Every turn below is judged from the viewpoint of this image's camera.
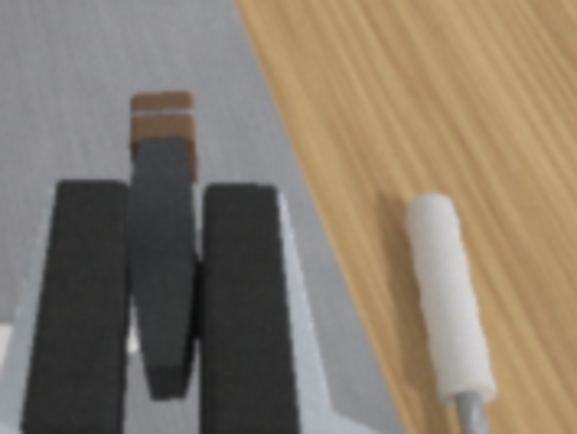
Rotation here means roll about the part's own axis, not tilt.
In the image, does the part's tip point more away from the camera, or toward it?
Away

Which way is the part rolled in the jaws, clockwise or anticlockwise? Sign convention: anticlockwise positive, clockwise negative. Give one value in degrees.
4

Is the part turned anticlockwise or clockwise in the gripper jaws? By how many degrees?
4° anticlockwise
